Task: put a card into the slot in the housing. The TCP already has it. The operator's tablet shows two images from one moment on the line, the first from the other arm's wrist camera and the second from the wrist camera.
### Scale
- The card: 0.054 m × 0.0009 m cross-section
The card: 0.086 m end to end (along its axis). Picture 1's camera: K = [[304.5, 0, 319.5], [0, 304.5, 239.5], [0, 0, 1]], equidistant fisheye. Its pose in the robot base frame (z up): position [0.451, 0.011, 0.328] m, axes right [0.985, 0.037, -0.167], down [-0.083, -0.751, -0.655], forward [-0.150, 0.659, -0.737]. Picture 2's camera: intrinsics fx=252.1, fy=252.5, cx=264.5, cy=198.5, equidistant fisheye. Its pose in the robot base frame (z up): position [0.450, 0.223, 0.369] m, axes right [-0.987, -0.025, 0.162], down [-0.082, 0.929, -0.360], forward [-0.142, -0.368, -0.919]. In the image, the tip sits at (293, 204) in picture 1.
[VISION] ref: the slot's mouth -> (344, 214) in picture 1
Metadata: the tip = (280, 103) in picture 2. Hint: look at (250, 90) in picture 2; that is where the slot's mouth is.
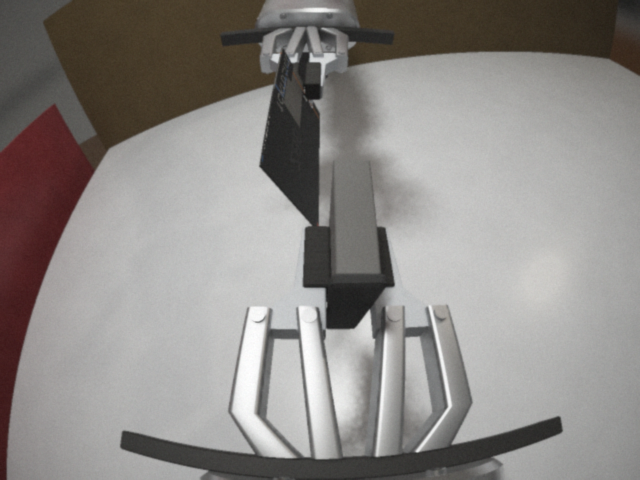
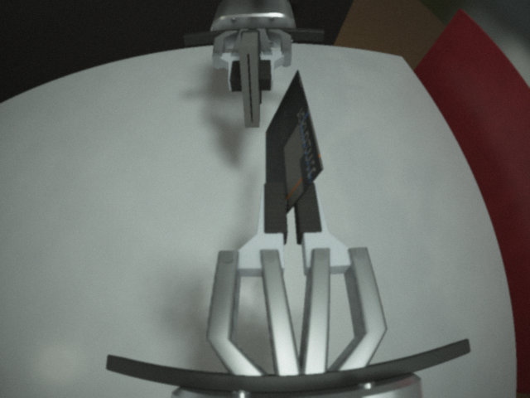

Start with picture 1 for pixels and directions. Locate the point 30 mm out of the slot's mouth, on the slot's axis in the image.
(341, 155)
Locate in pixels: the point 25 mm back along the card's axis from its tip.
(296, 158)
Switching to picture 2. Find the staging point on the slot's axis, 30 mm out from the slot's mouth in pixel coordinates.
(248, 114)
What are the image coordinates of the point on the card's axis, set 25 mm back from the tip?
(282, 124)
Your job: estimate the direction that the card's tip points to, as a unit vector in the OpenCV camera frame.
[0.00, -0.79, 0.61]
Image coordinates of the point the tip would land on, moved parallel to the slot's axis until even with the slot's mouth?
(279, 97)
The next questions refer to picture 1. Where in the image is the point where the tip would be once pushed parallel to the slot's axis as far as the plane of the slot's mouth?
(292, 221)
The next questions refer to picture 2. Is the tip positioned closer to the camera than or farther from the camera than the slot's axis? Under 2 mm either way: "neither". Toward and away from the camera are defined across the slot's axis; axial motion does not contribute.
Farther
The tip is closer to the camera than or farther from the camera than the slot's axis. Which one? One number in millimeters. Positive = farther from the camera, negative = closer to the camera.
6
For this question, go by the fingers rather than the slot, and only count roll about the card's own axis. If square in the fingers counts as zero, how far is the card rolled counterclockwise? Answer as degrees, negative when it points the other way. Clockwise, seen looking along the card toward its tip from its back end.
-22
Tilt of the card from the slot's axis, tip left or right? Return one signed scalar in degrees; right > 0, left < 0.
0
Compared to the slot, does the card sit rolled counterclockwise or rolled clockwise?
Clockwise
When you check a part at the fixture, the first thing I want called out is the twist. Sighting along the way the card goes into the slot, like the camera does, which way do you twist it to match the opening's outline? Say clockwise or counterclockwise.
counterclockwise
